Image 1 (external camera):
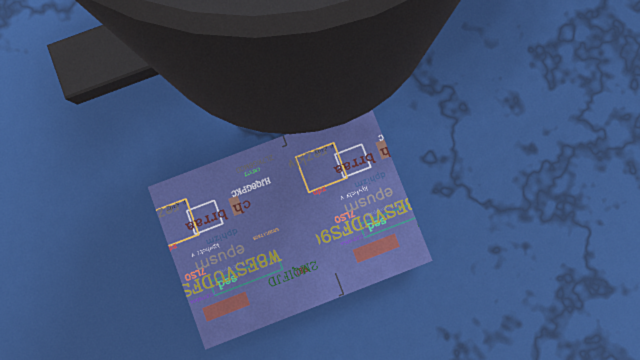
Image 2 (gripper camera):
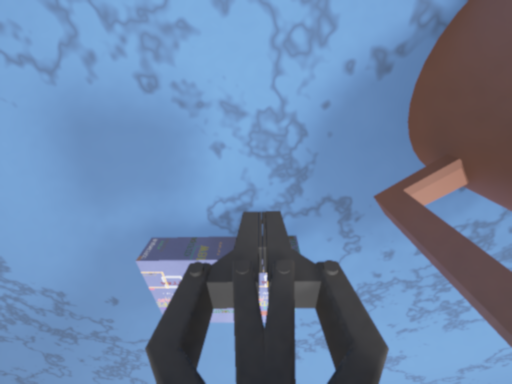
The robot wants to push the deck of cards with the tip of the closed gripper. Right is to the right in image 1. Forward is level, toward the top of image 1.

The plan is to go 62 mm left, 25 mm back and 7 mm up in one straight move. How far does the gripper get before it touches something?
All the way
